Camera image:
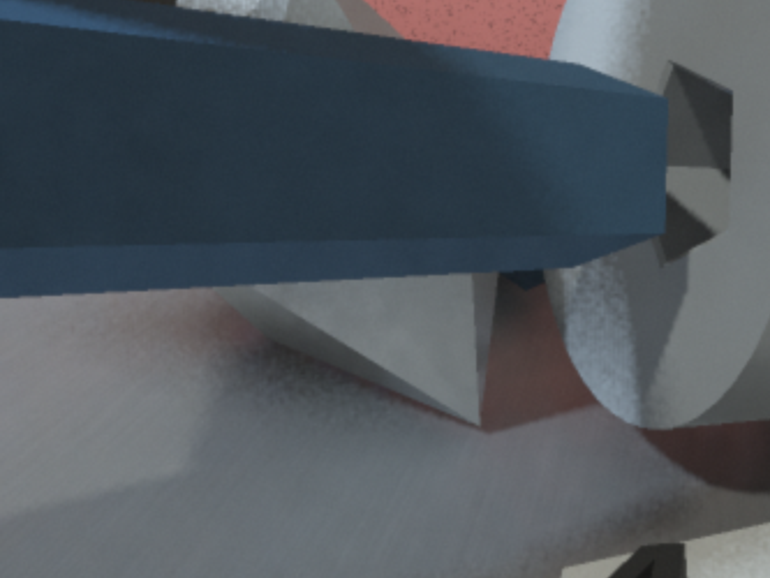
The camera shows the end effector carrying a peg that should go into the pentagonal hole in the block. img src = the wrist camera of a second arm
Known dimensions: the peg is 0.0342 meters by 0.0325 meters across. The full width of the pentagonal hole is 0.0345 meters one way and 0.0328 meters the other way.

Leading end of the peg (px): (600, 165)
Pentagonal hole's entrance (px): (681, 163)
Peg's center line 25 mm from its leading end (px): (479, 160)
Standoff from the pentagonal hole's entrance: 14.9 mm
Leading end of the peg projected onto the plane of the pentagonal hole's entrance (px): (678, 169)
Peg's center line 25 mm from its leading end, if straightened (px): (452, 158)
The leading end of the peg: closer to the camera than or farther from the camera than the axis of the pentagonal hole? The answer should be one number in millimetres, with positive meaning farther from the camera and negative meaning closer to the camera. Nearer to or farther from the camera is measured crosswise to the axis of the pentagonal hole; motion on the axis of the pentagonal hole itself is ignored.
0.8
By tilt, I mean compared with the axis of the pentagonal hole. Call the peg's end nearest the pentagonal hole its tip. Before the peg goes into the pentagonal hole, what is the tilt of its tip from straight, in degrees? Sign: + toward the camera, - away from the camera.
-19°
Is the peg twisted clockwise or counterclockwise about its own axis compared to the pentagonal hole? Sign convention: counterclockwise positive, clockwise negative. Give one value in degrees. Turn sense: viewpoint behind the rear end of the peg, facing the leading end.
0
